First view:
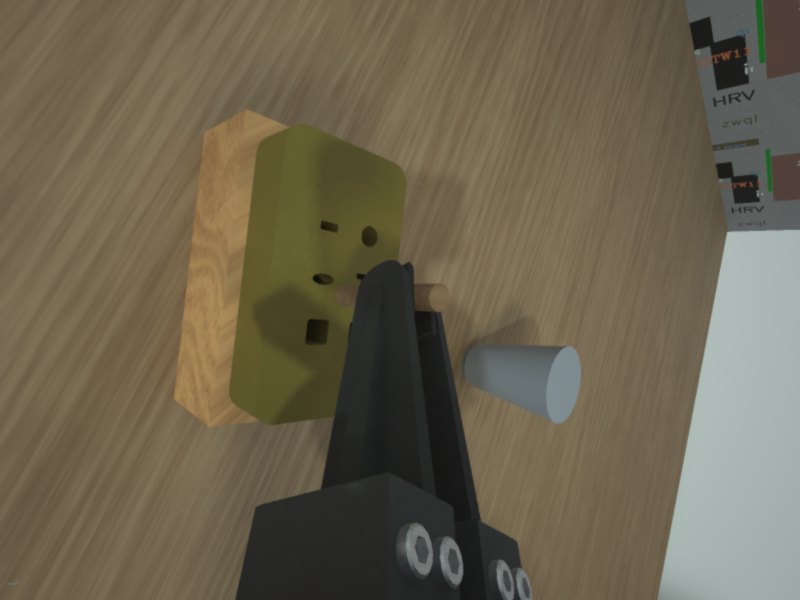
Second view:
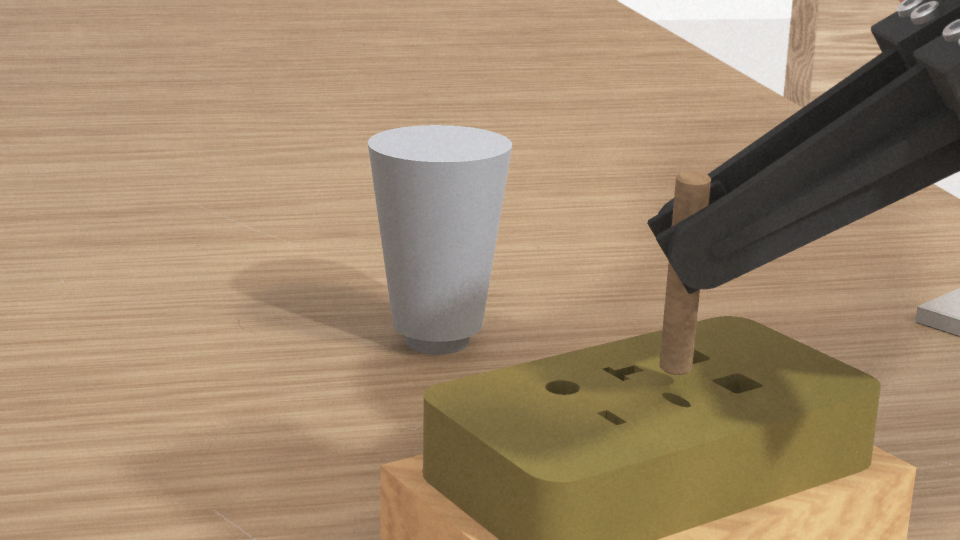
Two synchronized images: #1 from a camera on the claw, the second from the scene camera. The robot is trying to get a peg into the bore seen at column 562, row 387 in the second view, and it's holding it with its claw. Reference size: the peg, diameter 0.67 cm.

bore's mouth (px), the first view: (369, 236)

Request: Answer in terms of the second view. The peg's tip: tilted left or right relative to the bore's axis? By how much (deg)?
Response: 1° left
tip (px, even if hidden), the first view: (344, 295)
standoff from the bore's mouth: 3.8 mm
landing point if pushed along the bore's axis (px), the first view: (336, 294)
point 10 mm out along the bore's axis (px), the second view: (564, 342)
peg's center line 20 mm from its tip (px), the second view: (683, 280)

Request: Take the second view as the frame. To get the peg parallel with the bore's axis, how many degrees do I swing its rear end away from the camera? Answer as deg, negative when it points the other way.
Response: 6
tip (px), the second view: (675, 368)
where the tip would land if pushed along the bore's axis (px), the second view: (674, 385)

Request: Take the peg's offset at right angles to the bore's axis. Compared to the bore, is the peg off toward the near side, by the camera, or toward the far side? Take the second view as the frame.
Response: Toward the far side, 4.8 mm.

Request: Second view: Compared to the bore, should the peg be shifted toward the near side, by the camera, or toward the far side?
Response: Toward the near side, 4.8 mm.
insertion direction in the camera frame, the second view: [-0.02, 0.94, 0.34]
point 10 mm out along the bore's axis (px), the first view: (390, 235)

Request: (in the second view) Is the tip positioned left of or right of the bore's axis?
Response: right
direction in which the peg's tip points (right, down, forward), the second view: [-0.02, 0.90, 0.43]
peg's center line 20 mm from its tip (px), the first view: (383, 296)

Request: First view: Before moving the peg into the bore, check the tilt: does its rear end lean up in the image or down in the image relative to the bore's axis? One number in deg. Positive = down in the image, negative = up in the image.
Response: -4

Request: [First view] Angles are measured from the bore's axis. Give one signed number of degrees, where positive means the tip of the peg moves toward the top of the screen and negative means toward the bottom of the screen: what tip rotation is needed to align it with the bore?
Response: 4

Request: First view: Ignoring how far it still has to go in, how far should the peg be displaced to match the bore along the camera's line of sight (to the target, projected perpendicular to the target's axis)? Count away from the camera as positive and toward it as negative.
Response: +12.9 mm

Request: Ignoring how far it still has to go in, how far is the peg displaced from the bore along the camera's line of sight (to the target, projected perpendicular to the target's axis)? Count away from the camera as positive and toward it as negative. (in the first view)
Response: -12.9 mm
